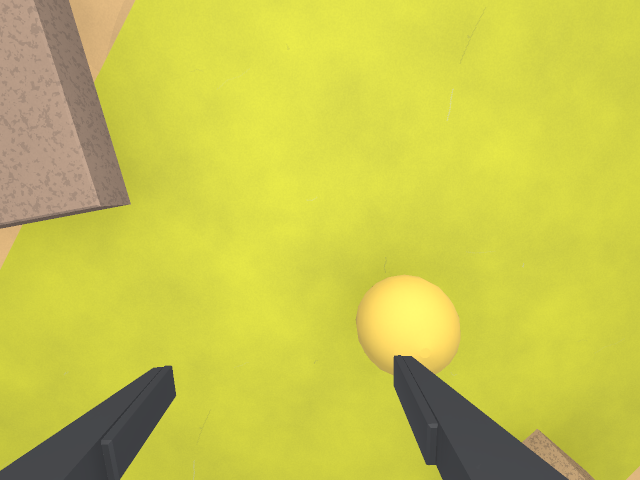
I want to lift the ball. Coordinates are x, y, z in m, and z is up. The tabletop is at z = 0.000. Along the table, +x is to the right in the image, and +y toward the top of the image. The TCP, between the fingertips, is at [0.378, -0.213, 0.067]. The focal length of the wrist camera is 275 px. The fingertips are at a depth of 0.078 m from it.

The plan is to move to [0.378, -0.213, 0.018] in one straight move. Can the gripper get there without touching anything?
No

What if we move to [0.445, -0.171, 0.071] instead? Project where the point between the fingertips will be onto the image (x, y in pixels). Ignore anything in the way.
[549, 231]

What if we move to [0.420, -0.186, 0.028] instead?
[396, 252]
